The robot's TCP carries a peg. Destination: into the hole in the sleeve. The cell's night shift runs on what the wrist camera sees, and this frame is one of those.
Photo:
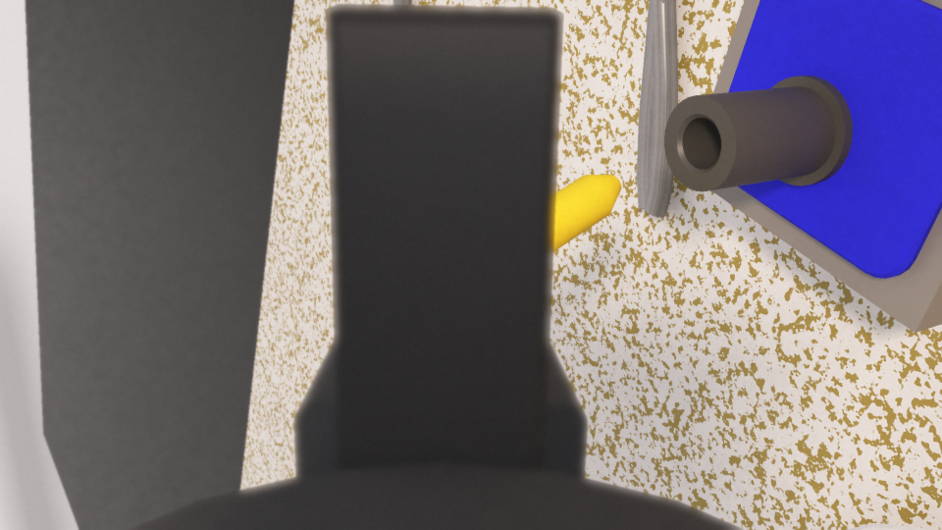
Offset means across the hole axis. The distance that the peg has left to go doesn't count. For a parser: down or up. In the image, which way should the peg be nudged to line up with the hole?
up
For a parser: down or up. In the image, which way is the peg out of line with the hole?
down
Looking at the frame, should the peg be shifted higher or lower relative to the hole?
Higher
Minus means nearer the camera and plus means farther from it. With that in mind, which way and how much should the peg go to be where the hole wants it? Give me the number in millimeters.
-16.2 mm
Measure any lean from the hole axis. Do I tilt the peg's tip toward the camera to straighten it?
No.
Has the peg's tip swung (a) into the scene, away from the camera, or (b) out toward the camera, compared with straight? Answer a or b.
b
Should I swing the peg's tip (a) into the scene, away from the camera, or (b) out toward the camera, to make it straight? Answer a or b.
a
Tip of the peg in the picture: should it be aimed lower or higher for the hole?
lower
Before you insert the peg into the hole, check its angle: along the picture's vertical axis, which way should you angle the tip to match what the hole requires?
Down
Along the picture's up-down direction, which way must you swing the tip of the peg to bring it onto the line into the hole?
Downward
